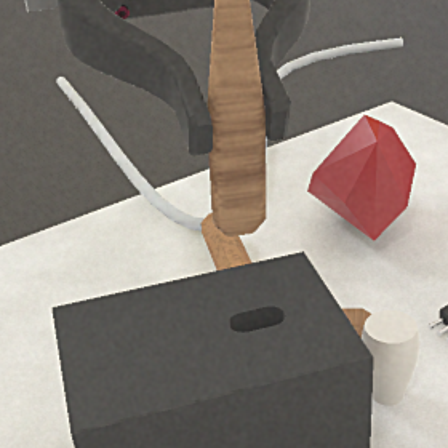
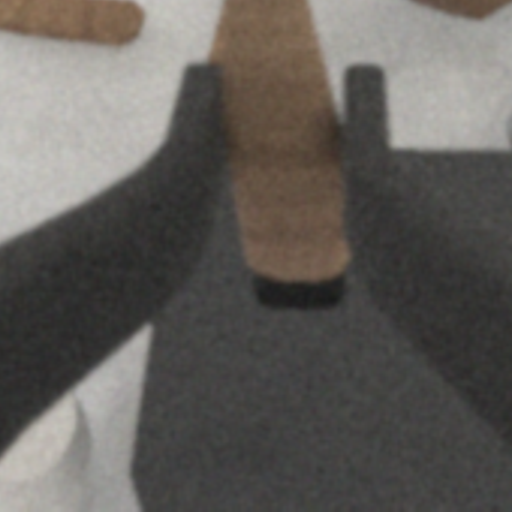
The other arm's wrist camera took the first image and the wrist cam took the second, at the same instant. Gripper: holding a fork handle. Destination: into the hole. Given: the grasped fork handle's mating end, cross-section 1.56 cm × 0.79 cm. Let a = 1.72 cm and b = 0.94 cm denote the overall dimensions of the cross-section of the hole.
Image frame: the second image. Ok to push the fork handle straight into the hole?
No. Swing the fork handle's top 2.4° right, pivoting on its lower end. Roll it 3.3° counterclockwise, as seen from its top. Move the fork handle 10 mm away from the camera. Then guide it straight in.
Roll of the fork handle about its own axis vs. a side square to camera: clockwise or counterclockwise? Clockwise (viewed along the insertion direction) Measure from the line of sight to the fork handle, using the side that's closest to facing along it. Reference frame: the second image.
Clockwise
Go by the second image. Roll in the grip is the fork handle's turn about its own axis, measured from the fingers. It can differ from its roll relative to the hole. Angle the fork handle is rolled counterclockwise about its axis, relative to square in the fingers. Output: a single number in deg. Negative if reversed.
-3.1
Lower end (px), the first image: (239, 231)
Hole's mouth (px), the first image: (256, 319)
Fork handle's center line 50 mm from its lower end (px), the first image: (234, 61)
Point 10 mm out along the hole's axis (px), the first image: (254, 292)
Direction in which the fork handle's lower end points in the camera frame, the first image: [0.01, 0.83, 0.56]
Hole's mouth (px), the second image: (300, 283)
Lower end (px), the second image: (298, 264)
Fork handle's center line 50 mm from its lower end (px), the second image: (273, 54)
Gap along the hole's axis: 25 mm
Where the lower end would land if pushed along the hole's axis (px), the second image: (302, 341)
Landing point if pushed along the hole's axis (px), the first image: (245, 300)
